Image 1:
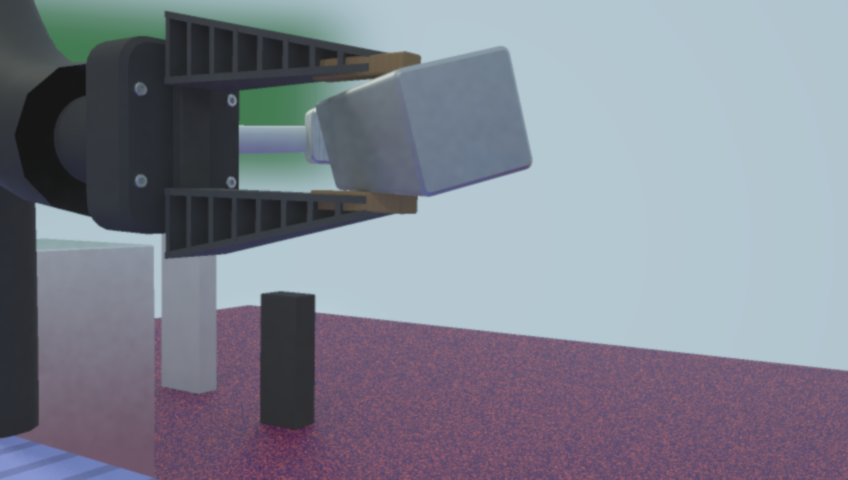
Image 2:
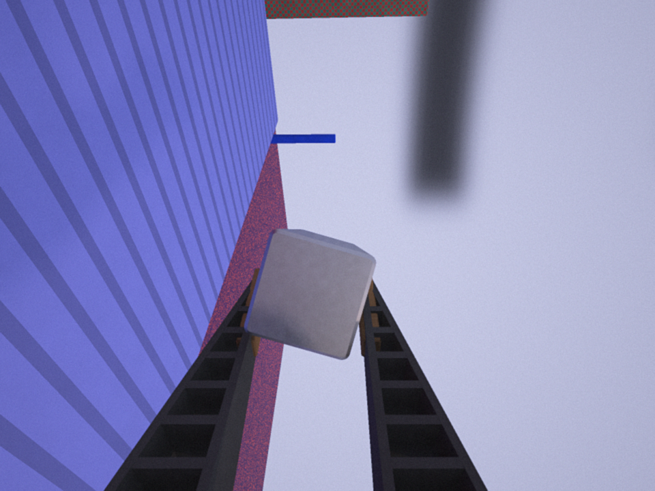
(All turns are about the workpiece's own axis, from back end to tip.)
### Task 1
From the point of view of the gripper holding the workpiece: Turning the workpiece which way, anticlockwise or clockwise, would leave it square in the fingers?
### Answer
anticlockwise
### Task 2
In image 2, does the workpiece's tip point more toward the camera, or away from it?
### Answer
away
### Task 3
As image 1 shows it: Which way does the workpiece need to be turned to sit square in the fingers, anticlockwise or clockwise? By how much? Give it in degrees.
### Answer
clockwise, 16°
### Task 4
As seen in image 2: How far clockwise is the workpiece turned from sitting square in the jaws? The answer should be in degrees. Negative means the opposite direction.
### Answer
16
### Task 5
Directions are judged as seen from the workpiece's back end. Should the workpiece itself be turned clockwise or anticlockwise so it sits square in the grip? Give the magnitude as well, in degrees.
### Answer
anticlockwise, 16°
